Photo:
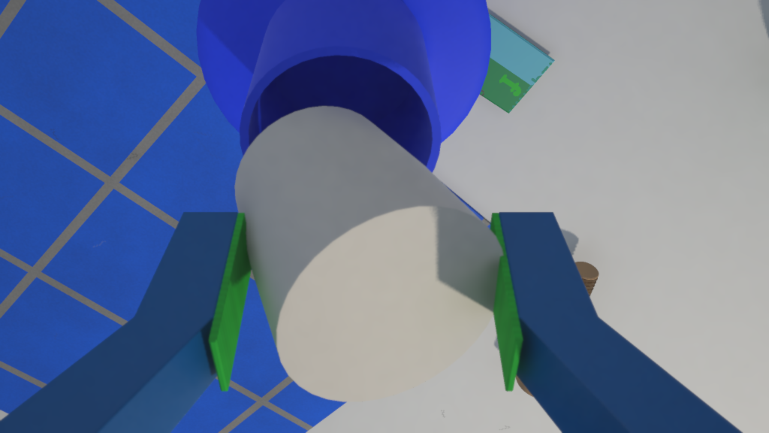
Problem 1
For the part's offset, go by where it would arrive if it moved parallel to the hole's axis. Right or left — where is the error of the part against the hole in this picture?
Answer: Left
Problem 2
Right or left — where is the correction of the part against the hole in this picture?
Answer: Right
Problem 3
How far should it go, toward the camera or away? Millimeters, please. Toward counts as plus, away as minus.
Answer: +4.5 mm
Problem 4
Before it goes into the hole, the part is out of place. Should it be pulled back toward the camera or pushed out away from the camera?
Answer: Pulled back
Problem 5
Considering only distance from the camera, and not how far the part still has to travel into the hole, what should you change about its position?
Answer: Move it closer to the camera
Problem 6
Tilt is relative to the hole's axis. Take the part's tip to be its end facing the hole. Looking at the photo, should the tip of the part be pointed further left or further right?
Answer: It should be pointed further right.
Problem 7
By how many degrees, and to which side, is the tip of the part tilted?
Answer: 21.0° to the left
